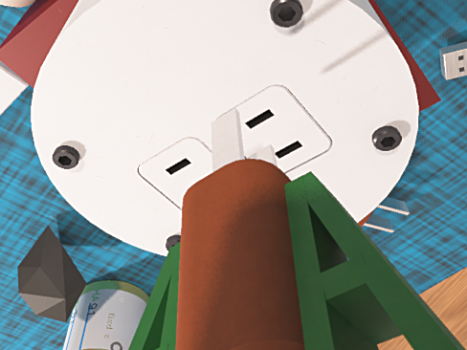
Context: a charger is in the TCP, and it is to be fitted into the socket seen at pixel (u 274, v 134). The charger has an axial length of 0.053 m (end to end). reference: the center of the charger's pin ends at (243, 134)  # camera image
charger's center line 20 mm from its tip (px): (251, 207)
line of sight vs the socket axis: 42 degrees
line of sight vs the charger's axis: 40 degrees
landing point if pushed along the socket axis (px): (240, 98)
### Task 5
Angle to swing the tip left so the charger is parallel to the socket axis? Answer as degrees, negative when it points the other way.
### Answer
-2
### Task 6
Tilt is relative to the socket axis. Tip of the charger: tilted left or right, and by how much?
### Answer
Left by 2°
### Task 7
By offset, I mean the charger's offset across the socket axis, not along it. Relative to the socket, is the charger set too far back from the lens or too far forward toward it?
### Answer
Too far forward toward the lens, 12 mm.
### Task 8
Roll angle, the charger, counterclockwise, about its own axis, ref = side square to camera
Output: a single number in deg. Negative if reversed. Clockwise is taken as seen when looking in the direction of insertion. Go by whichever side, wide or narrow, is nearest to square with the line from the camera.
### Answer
31
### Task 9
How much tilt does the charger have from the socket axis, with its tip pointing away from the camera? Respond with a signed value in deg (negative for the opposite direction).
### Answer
1
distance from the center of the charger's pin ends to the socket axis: 14 mm
